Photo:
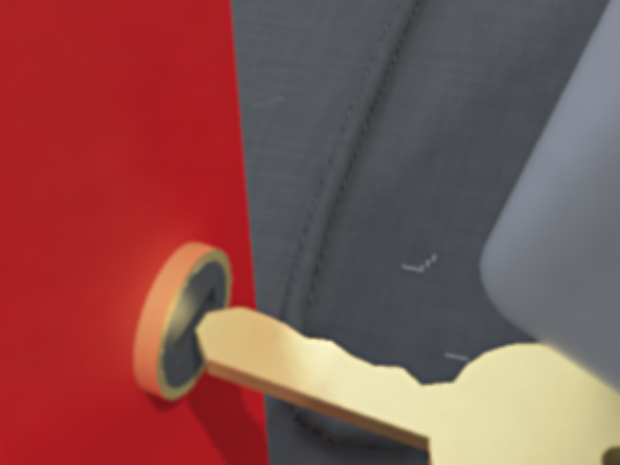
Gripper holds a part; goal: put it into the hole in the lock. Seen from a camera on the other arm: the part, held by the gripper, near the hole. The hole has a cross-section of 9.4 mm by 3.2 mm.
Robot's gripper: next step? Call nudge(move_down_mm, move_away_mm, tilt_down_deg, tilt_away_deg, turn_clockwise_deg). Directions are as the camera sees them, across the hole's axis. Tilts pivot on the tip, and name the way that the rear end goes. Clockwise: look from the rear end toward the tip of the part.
nudge(-0.2, 0.2, 0, 0, 0)
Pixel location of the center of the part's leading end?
[202, 328]
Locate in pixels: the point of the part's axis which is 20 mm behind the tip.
[370, 387]
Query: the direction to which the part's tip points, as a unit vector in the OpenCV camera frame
[-0.90, -0.27, 0.33]
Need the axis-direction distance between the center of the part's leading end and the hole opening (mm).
1 mm
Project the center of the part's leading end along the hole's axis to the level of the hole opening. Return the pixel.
[194, 325]
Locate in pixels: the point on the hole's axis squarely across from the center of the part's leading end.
[203, 327]
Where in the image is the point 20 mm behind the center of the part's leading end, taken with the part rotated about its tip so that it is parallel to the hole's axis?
[370, 386]
